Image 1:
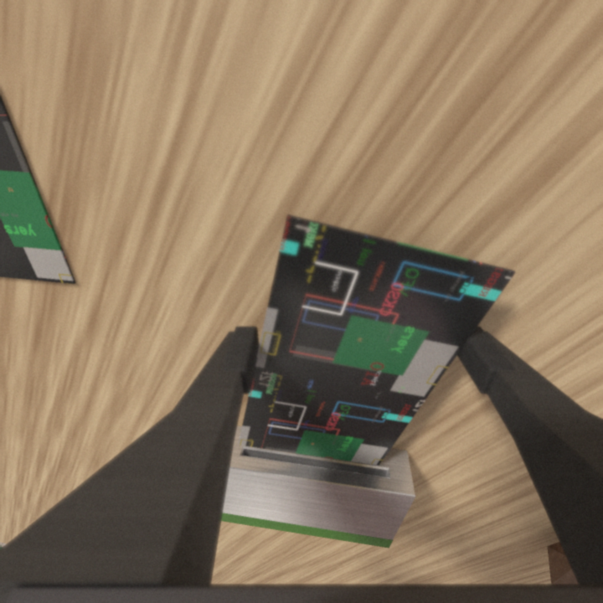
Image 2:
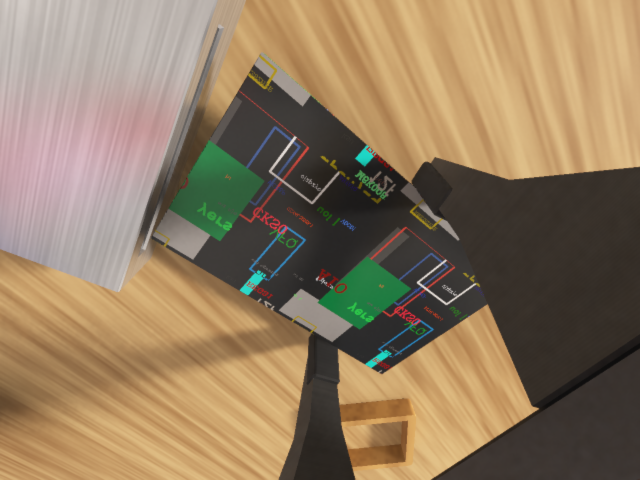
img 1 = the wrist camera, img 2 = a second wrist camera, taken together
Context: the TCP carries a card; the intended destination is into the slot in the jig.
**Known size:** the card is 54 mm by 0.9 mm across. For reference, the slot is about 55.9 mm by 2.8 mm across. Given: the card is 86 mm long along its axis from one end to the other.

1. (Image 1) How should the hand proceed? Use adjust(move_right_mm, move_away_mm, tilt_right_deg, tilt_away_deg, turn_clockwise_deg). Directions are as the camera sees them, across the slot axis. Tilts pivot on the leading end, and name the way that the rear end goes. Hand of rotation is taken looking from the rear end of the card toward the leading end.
adjust(1.9, 0.3, -10, 0, 6)
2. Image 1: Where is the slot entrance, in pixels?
(314, 461)
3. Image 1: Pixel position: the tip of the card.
(310, 454)
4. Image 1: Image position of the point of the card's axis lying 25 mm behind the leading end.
(329, 413)
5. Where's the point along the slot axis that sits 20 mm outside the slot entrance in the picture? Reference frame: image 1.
(319, 429)
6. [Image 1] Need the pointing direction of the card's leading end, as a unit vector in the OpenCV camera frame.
[-0.24, 0.80, 0.55]
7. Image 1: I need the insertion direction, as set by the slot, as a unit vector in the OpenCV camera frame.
[-0.08, 0.84, 0.54]
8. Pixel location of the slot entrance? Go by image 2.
(175, 157)
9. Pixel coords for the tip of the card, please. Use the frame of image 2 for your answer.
(197, 159)
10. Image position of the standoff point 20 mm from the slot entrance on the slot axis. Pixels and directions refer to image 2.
(256, 197)
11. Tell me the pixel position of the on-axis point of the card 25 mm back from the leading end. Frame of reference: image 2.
(285, 221)
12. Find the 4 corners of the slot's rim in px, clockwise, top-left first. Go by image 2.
(218, 27), (222, 30), (144, 249), (139, 254)
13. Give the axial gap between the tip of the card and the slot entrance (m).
0.0046 m
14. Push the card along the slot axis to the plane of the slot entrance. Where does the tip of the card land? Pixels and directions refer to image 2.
(177, 149)
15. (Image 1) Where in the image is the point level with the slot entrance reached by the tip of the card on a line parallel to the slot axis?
(309, 461)
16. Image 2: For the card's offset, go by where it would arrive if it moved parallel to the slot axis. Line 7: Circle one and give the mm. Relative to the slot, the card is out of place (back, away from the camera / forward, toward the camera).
Forward, toward the camera, 0.8 mm
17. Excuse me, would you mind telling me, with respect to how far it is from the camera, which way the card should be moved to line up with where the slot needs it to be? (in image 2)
Farther from the camera
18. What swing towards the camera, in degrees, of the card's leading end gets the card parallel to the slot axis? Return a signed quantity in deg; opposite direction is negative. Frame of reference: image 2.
-3
